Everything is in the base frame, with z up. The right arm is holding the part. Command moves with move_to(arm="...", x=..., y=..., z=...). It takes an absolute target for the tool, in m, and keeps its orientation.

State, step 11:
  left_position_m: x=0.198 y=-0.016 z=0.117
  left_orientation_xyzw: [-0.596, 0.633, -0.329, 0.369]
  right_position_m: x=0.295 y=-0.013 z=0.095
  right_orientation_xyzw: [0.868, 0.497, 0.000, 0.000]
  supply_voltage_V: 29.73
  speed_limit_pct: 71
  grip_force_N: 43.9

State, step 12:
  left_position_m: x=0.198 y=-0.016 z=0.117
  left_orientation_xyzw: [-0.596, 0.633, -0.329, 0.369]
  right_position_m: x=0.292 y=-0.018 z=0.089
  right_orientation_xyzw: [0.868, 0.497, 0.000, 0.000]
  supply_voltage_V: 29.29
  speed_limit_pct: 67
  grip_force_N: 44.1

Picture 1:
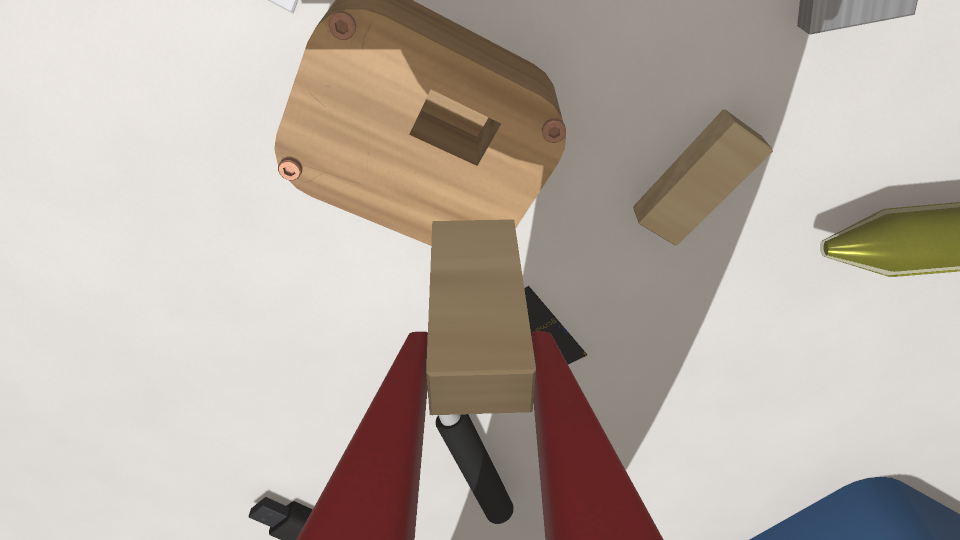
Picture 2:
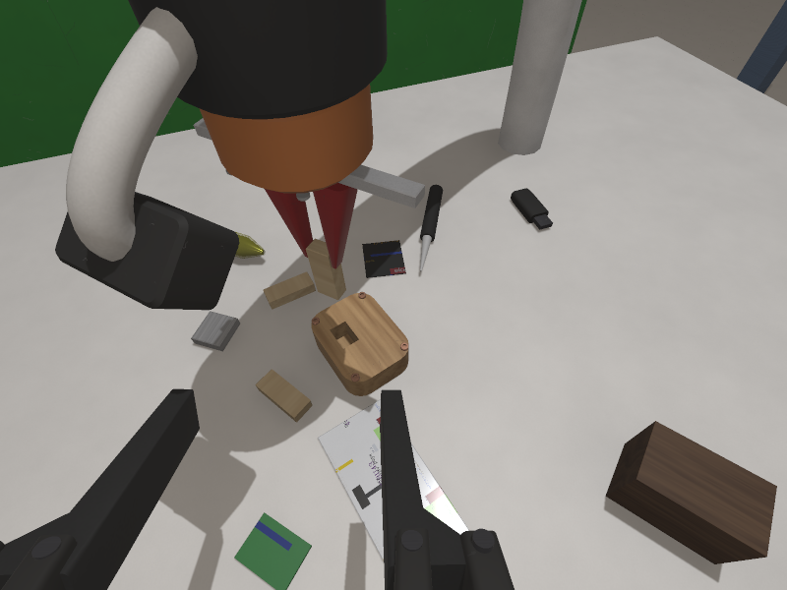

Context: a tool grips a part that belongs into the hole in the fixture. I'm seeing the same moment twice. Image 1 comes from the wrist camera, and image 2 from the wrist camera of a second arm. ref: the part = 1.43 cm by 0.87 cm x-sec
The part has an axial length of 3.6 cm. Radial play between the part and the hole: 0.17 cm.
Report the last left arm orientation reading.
[-0.596, 0.633, -0.329, 0.369]
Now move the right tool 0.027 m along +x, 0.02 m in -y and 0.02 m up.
move_to(arm="right", x=0.319, y=-0.038, z=0.109)
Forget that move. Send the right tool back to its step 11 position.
move_to(arm="right", x=0.295, y=-0.013, z=0.095)
